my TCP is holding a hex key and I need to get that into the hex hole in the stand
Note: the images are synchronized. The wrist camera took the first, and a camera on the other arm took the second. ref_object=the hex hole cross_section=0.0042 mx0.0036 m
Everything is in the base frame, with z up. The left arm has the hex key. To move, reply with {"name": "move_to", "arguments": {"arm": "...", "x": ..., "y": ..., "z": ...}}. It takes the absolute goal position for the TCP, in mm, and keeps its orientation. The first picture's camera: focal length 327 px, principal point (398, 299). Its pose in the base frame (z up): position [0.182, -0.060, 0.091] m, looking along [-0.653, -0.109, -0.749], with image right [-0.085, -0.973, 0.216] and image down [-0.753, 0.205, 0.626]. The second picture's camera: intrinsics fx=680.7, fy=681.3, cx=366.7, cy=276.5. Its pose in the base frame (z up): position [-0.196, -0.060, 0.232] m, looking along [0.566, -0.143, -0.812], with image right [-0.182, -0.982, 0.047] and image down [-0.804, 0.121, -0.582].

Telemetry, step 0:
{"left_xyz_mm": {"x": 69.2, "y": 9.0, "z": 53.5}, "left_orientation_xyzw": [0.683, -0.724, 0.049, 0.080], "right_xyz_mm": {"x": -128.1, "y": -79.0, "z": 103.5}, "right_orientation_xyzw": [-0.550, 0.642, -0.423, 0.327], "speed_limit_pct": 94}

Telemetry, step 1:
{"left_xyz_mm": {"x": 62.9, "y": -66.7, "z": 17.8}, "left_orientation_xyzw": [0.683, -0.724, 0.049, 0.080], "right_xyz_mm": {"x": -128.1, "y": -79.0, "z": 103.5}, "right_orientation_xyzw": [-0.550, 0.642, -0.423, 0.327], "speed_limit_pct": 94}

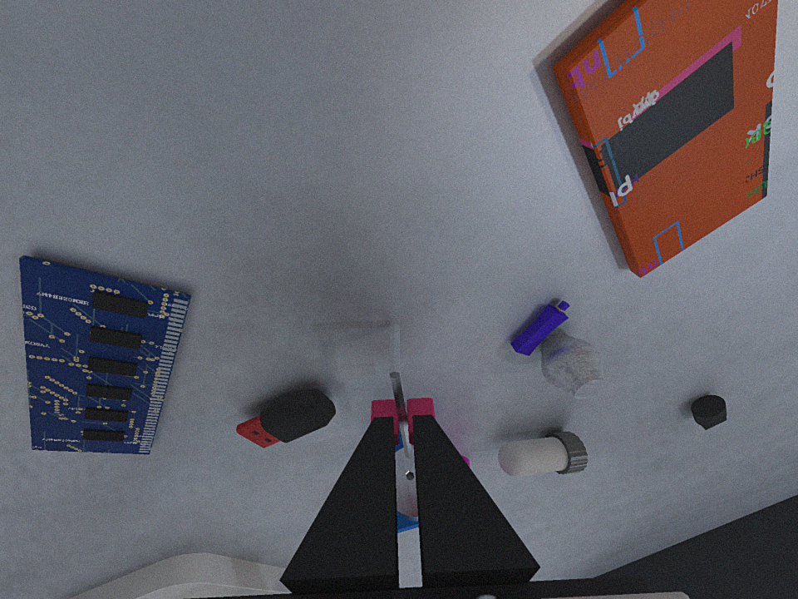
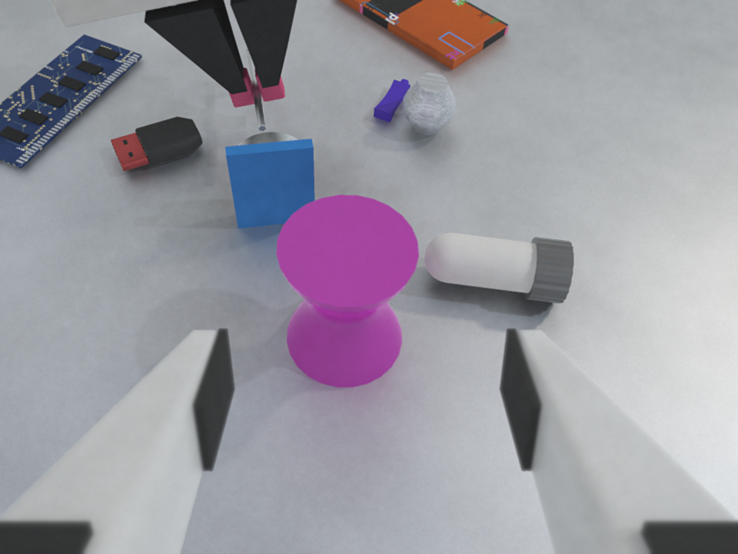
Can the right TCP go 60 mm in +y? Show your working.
Now at {"x": -128.1, "y": -79.0, "z": 103.5}
Move by {"x": 0.0, "y": 60.0, "z": 0.0}
x: -128.1 + 0.0 = -128.1
y: -79.0 + 60.0 = -19.0
z: 103.5 + 0.0 = 103.5
Answer: {"name": "move_to", "arguments": {"arm": "right", "x": -128.1, "y": -19.0, "z": 103.5}}
